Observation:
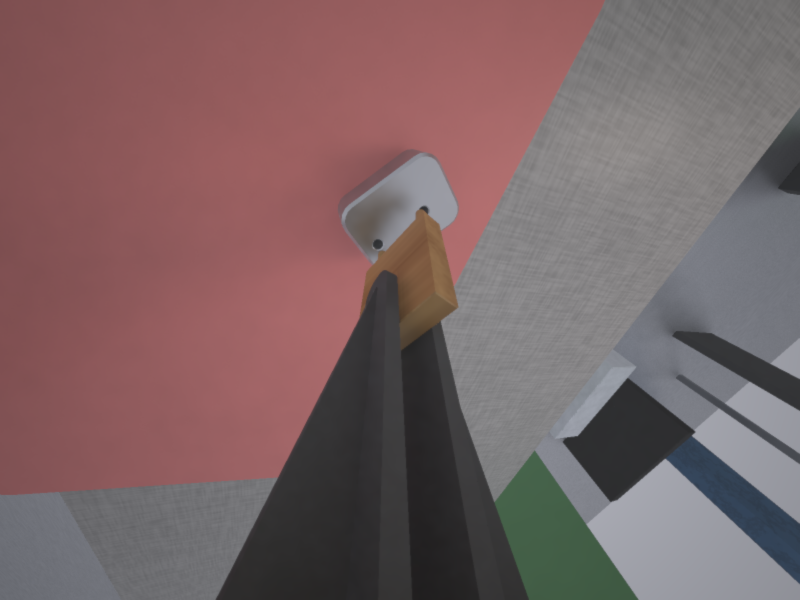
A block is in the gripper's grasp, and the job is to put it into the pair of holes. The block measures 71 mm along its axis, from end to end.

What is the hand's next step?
Swing the block's tail end 16 degrees right and 9 degrees up in the image, pivoting on its leading end. Turn it 20 degrees clockwise, as seen from its tail end. Move the block 2.1 mm right and 1.1 mm up in the image. Then slide it straight in.
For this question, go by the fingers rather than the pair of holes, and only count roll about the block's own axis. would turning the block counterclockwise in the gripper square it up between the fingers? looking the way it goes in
yes
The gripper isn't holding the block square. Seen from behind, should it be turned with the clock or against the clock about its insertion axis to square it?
It should be turned against the clock.
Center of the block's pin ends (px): (400, 234)
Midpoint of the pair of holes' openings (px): (400, 228)
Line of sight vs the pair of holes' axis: 24 degrees
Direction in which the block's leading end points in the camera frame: [0.00, -0.66, 0.75]
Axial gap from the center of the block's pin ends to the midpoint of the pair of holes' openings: 6.7 mm
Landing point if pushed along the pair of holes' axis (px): (397, 230)
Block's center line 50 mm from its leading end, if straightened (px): (435, 277)
